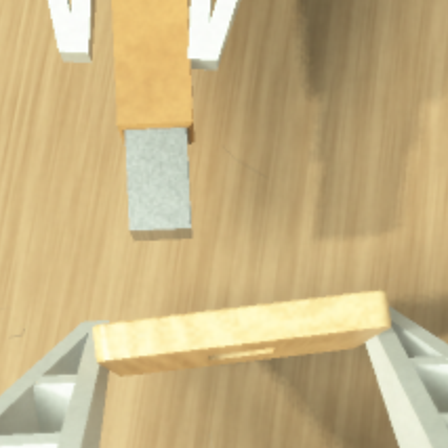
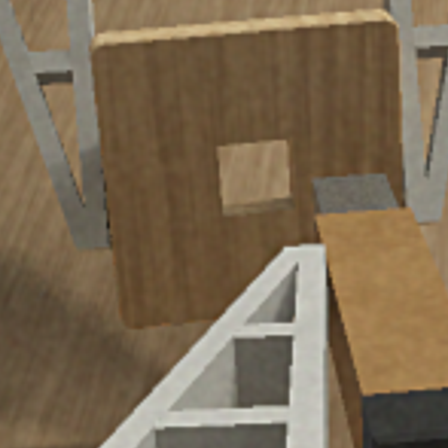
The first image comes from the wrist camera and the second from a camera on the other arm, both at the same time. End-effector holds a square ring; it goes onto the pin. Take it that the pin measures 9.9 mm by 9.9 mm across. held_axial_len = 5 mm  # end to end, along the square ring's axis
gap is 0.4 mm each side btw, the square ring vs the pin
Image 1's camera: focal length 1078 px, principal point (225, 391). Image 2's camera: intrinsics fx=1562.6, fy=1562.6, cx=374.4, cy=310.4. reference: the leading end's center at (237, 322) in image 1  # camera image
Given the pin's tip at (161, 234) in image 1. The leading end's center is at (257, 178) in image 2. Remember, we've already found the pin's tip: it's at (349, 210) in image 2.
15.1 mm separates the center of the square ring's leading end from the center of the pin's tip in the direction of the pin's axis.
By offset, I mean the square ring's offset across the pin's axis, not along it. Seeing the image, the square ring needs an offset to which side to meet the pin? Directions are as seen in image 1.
The left

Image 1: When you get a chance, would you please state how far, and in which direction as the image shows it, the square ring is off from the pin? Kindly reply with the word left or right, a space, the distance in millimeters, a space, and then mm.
right 11.7 mm

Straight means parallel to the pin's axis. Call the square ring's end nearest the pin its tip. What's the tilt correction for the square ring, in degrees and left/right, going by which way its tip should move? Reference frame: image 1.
4° right

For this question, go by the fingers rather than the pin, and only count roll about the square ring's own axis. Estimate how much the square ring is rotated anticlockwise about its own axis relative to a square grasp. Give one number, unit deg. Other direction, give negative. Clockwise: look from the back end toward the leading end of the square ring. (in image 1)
0
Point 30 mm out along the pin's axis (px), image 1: (170, 415)
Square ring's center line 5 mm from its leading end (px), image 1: (240, 352)
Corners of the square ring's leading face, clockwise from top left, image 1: (90, 324), (389, 288), (350, 319), (117, 348)
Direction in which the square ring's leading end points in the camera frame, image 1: [-0.12, -0.99, 0.04]
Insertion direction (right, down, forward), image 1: [-0.05, -1.00, 0.03]
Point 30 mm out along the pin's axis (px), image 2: (327, 143)
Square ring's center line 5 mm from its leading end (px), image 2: (252, 167)
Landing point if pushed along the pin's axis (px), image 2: (263, 214)
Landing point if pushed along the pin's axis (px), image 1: (232, 231)

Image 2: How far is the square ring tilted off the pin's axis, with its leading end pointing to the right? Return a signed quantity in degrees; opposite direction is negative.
4

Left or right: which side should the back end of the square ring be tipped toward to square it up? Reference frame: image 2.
Right

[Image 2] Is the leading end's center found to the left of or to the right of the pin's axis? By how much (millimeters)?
11.4 mm left

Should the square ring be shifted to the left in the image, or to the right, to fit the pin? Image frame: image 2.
It should be shifted to the right.
